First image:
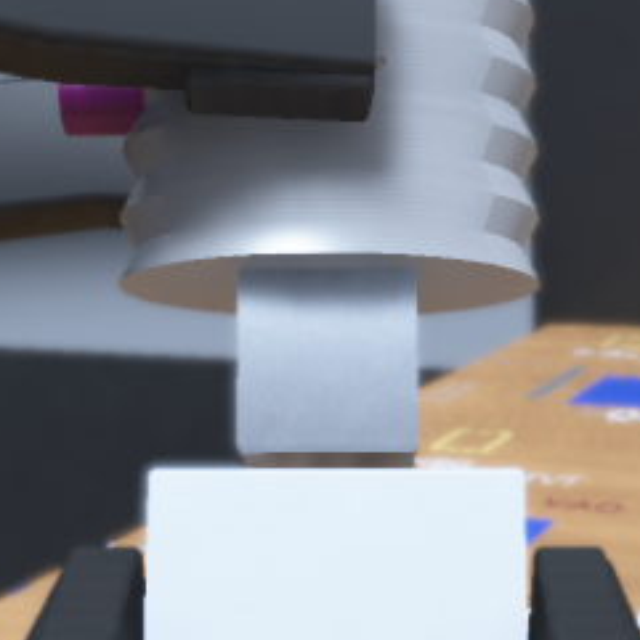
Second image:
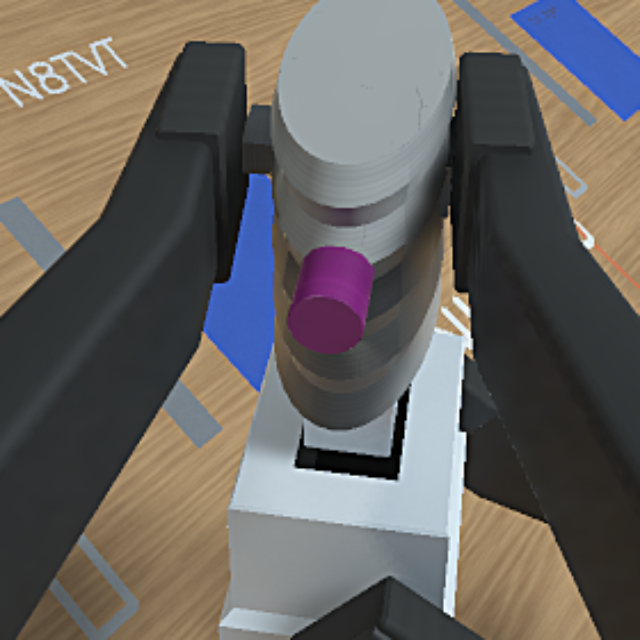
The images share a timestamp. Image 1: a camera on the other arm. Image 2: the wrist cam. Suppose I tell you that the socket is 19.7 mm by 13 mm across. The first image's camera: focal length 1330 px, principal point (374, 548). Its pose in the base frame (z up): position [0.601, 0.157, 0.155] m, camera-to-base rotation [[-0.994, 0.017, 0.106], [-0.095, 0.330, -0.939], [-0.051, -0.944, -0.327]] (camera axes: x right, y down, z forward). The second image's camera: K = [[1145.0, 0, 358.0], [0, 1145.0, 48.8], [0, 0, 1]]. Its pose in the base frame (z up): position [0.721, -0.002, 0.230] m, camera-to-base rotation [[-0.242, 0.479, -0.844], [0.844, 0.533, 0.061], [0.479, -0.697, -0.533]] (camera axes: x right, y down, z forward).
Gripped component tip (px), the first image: (329, 464)
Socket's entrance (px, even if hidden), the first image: (340, 497)
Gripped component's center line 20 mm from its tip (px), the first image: (329, 271)
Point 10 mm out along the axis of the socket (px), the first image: (340, 399)
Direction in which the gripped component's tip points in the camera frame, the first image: [0.00, 0.99, -0.15]
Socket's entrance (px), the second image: (356, 412)
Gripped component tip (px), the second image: (356, 400)
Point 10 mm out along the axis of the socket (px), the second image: (358, 356)
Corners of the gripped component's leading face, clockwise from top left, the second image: (327, 349), (402, 358), (388, 457), (306, 446)
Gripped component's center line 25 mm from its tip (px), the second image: (361, 248)
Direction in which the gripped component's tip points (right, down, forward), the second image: [-0.03, 0.87, 0.50]
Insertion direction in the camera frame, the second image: [-0.02, 0.87, 0.50]
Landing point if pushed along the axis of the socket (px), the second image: (355, 419)
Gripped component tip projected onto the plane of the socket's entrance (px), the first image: (328, 497)
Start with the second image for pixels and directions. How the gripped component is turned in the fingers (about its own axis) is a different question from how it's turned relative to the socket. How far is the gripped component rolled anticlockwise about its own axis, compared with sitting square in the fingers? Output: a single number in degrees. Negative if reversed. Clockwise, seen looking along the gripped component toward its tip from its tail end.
-6
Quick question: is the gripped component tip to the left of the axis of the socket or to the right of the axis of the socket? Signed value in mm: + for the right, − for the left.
0
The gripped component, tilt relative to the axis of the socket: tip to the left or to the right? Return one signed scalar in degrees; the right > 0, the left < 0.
0
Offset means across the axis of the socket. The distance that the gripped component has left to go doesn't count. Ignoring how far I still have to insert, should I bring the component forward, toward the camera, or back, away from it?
I should bring it back.
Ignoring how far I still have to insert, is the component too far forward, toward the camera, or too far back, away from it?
It's too far forward.
